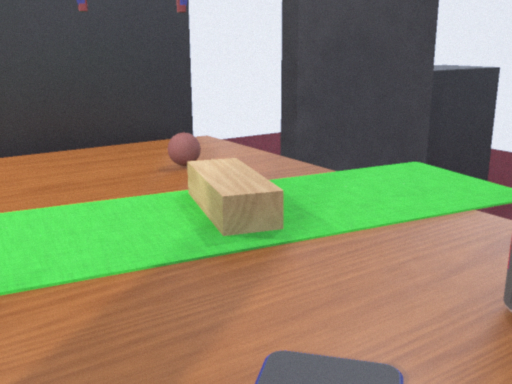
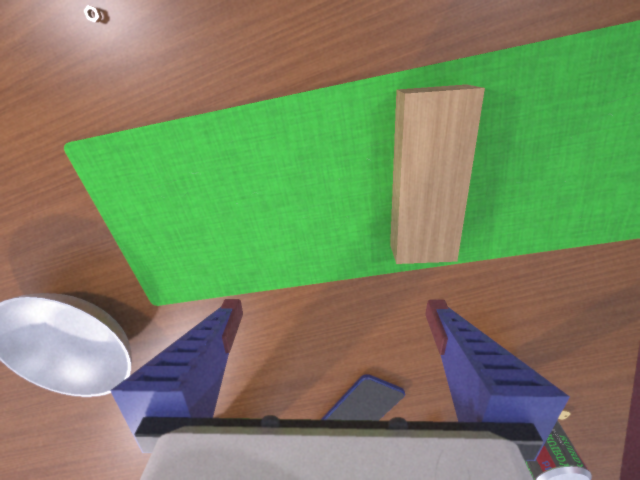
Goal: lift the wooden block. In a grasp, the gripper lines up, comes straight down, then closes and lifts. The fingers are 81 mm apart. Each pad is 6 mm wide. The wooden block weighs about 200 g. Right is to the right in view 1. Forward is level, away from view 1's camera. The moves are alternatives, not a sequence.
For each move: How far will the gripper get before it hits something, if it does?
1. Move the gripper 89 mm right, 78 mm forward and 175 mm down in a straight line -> About 193 mm
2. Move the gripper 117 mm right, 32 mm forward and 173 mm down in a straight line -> About 195 mm
